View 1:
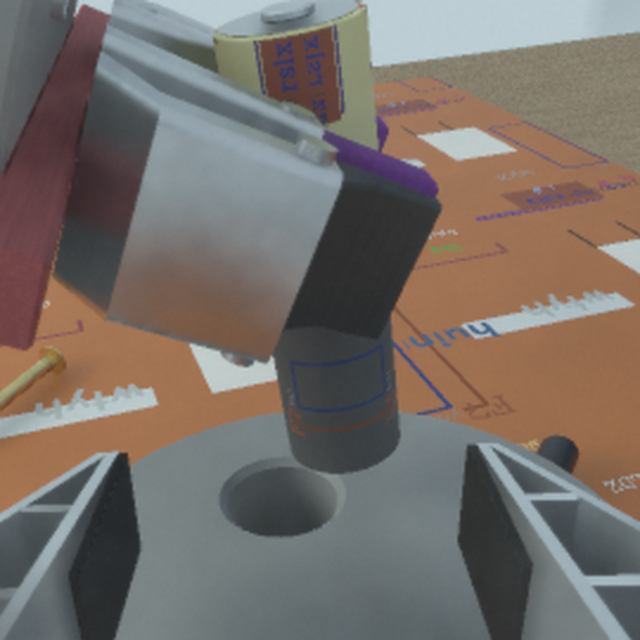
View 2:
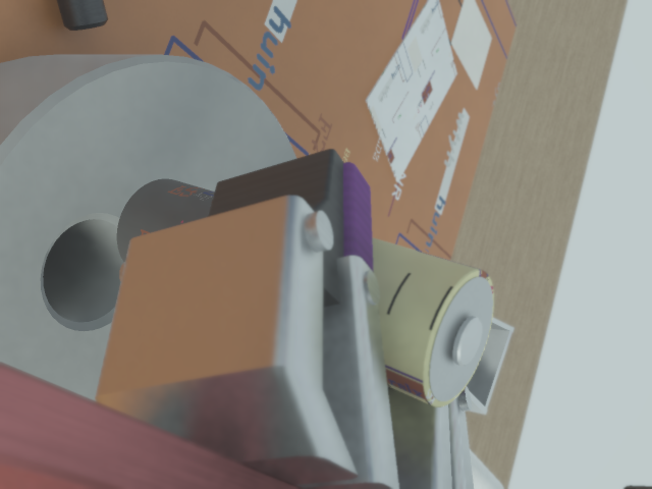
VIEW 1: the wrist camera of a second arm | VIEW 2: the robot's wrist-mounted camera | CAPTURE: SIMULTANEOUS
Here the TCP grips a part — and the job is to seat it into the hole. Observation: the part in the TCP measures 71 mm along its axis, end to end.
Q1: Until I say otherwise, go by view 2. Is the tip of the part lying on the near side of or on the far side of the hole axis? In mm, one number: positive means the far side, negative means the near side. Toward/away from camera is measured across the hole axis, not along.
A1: 3.6

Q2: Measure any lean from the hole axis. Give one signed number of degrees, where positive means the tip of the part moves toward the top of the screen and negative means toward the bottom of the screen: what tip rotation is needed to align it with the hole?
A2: -6

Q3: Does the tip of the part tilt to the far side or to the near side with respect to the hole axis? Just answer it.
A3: Far side

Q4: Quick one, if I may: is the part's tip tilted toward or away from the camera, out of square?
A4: Away
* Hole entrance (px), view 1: [282, 494]
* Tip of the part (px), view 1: [345, 440]
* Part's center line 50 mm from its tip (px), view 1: [308, 170]
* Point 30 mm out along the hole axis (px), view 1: [273, 360]
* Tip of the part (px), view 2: [159, 228]
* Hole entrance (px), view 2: [95, 272]
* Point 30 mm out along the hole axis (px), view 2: [198, 301]
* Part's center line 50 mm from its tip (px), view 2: [352, 299]
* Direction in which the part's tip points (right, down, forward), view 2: [-0.78, -0.25, 0.58]
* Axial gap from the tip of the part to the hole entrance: 11.1 mm
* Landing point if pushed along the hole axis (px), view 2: [124, 220]
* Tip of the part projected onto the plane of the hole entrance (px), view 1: [345, 486]
